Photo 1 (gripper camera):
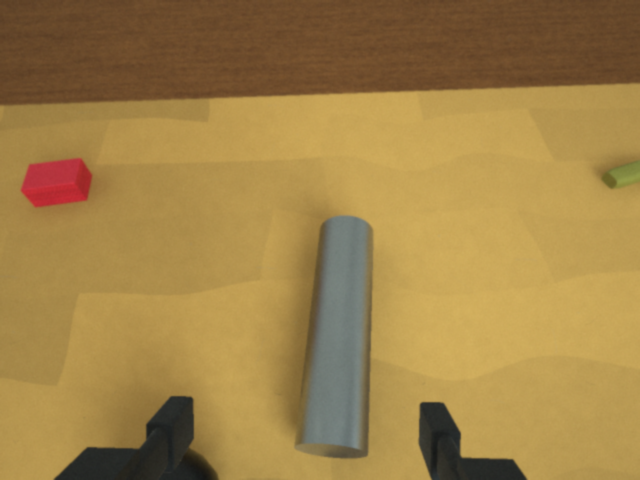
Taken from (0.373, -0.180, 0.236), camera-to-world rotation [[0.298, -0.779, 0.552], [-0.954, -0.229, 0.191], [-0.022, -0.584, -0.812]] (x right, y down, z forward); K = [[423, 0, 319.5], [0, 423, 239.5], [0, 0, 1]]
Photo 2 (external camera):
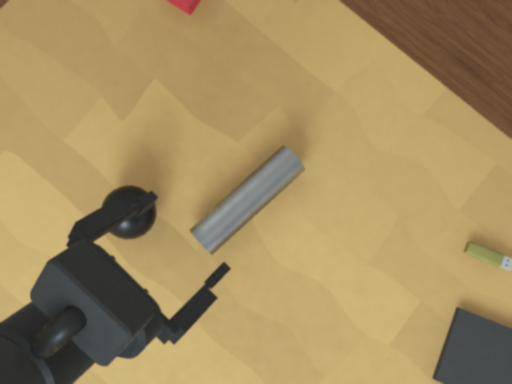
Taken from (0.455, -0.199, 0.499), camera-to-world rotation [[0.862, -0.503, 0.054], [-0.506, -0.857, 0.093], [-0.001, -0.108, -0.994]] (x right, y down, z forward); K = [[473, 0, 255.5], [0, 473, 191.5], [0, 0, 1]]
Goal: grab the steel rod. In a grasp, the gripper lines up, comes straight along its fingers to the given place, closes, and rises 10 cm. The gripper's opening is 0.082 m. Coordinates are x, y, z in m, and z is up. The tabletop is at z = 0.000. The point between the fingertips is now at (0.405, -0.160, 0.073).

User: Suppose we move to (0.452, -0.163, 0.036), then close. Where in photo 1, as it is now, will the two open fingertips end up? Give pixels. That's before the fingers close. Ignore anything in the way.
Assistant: (261, 342) and (427, 345)

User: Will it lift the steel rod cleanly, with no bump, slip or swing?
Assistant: No.
